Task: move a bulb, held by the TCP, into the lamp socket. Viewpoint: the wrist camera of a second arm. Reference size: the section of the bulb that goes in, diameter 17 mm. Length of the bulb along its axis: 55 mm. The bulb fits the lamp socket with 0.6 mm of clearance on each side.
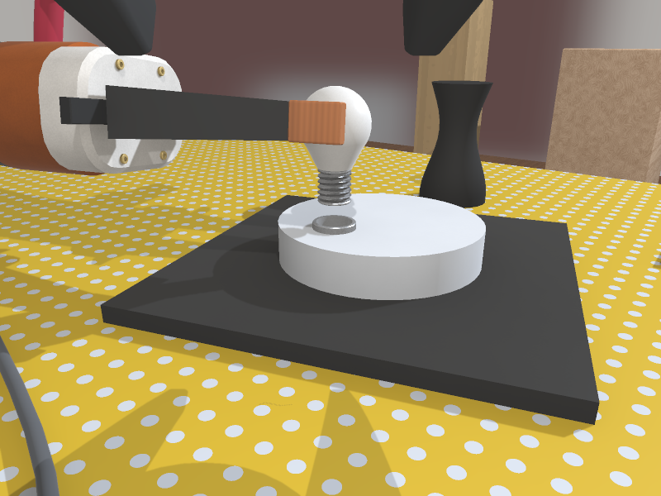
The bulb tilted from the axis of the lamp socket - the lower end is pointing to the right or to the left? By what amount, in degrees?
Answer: 0 degrees
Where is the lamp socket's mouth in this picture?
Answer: (334, 221)
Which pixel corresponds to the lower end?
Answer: (334, 201)
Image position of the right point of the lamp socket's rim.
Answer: (352, 221)
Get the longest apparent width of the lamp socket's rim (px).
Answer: 36 px
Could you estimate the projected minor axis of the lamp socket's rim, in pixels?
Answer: 11 px
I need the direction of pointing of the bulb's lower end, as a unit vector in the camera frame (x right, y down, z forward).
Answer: [0.00, 0.94, 0.35]
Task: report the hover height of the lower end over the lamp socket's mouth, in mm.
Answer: 10 mm
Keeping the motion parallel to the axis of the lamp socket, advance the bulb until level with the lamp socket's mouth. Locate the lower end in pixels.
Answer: (334, 221)
